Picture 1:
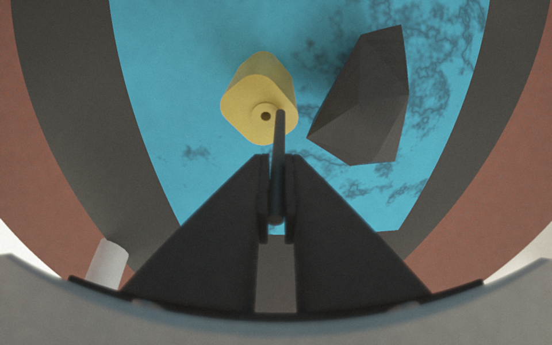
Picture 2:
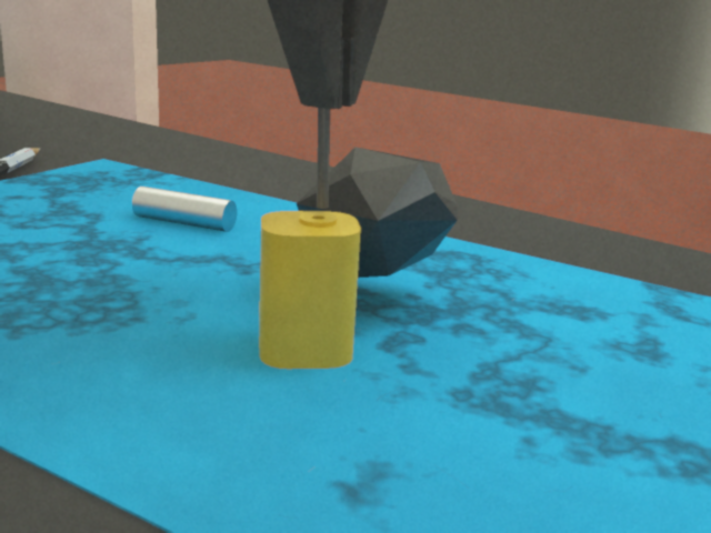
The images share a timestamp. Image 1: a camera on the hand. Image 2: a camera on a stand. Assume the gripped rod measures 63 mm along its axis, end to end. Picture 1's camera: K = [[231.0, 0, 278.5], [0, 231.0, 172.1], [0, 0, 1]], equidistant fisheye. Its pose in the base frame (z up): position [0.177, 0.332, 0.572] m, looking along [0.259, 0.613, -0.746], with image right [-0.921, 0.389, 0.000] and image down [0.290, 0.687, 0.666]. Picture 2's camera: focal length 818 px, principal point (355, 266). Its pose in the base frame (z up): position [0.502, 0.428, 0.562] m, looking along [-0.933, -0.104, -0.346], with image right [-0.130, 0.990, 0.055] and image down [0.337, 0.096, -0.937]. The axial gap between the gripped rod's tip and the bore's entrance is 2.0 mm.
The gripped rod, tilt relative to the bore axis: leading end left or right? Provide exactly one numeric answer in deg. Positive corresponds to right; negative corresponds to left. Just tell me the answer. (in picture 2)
1
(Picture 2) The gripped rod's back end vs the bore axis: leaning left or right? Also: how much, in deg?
left, 1°
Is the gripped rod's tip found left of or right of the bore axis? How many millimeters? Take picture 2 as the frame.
right, 1.6 mm
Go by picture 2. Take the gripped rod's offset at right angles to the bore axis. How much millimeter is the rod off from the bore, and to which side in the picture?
1.6 mm to the right
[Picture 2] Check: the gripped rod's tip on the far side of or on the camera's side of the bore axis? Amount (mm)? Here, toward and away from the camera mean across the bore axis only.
far side, 7.6 mm
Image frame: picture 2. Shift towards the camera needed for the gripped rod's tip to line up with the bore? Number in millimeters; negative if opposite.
7.6
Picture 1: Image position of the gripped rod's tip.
(280, 113)
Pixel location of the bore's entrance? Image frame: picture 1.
(265, 116)
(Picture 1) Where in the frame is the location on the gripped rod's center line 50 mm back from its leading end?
(276, 187)
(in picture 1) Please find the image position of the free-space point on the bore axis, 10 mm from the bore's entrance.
(264, 126)
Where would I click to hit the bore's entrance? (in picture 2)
(318, 217)
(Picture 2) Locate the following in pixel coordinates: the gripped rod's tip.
(322, 206)
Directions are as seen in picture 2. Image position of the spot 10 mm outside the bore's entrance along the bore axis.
(319, 192)
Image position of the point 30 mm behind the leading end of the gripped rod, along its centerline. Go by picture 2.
(323, 131)
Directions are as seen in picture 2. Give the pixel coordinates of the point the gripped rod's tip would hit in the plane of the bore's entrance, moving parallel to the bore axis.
(322, 211)
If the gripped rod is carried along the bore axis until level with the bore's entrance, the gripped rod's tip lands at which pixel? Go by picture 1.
(280, 111)
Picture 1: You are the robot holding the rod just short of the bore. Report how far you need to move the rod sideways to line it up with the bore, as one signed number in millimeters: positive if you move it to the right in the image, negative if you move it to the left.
-7.1 mm
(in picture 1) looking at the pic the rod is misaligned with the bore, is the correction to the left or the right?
to the left
